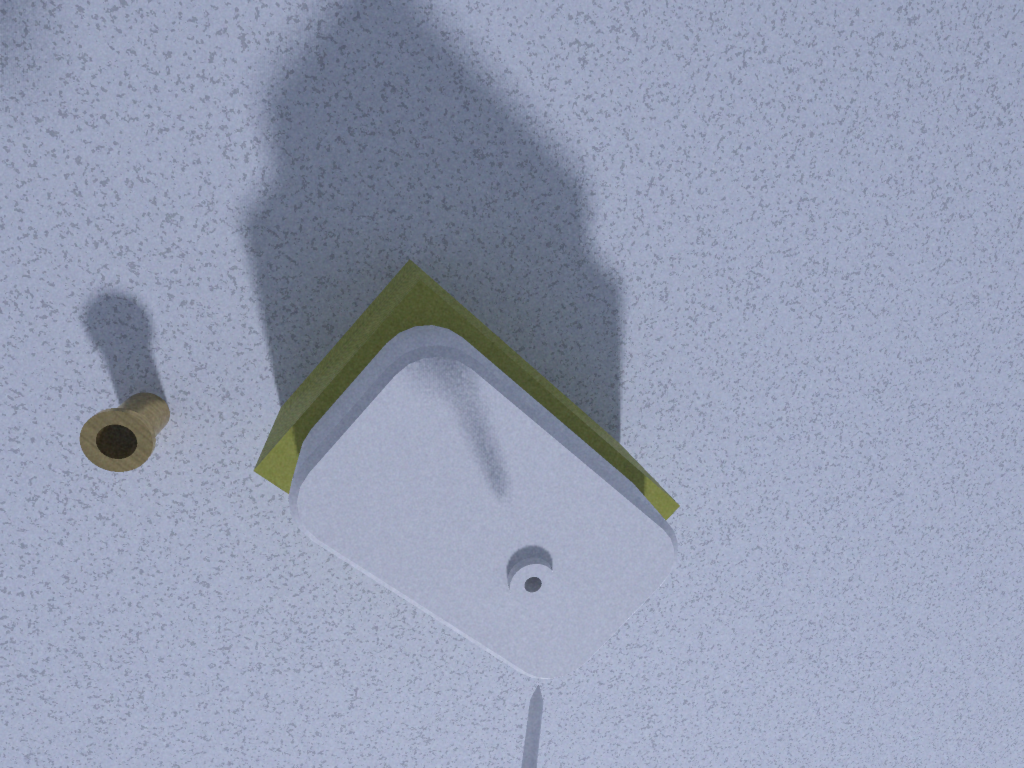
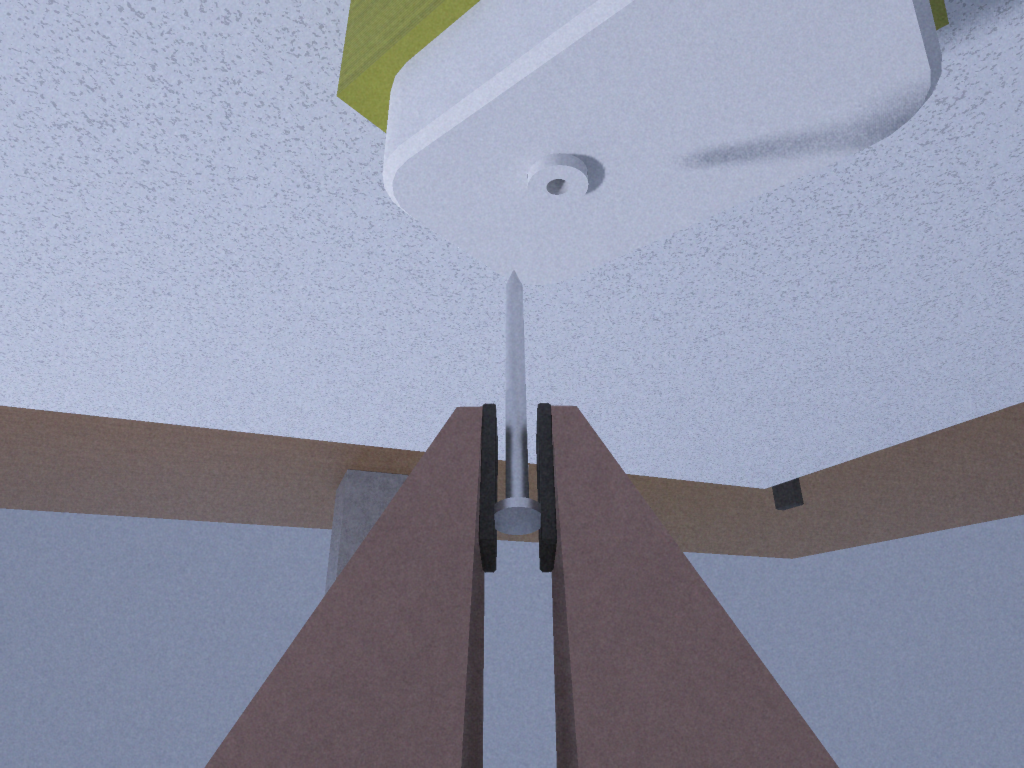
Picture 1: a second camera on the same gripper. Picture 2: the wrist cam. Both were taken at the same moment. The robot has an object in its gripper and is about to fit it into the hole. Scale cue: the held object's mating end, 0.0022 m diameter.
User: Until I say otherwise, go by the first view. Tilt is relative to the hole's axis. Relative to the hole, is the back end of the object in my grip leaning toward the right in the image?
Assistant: No

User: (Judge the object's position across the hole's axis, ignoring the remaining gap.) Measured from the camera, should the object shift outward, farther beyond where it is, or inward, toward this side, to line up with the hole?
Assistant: Inward

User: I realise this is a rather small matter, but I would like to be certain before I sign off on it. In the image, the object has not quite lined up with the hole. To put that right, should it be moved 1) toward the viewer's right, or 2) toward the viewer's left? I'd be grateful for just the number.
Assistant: 1
